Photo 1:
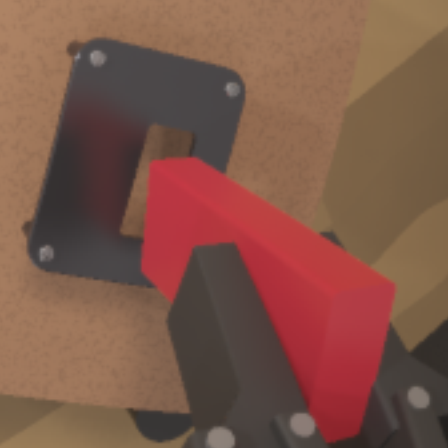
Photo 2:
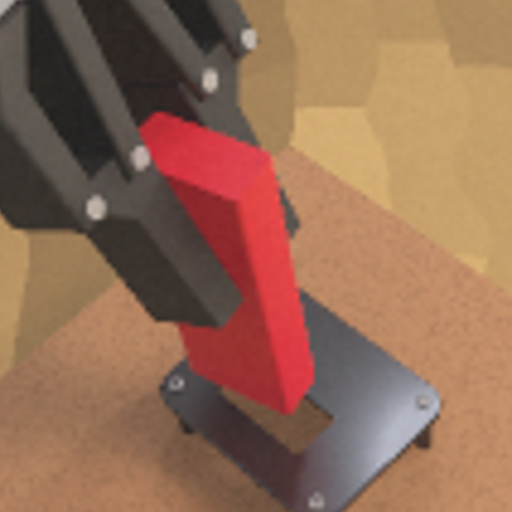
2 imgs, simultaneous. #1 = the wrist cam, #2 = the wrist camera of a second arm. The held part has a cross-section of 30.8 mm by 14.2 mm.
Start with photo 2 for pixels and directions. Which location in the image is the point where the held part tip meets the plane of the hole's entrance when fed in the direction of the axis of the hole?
(257, 394)
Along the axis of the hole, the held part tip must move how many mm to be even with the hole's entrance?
10.0 mm
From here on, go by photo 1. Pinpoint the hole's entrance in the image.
(159, 184)
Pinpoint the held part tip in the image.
(170, 216)
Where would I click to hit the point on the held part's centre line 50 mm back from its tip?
(263, 294)
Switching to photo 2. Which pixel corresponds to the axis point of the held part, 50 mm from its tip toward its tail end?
(220, 251)
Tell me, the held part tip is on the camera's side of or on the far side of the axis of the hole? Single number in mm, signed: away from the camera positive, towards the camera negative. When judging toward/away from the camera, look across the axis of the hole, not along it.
3.9
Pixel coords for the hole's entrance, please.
(274, 403)
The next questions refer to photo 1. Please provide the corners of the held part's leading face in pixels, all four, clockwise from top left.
(149, 160), (199, 157), (188, 268), (140, 273)
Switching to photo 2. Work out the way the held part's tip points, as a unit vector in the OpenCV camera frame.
[0.05, 0.54, 0.84]
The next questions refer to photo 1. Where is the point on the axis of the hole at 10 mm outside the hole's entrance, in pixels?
(172, 195)
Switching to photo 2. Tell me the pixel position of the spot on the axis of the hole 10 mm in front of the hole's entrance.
(270, 382)
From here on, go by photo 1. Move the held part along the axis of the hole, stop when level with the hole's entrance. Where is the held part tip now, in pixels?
(156, 205)
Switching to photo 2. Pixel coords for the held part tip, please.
(252, 372)
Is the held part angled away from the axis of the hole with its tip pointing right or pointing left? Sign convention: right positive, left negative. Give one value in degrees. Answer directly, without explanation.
2
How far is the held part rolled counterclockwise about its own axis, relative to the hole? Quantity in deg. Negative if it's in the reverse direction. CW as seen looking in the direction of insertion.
13
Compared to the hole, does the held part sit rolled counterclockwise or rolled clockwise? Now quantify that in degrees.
Counterclockwise, 13 degrees
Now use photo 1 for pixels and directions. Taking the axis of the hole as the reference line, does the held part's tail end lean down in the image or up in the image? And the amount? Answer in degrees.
Down, 1 degree
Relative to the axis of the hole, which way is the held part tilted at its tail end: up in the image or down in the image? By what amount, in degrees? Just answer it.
Down, 1 degree
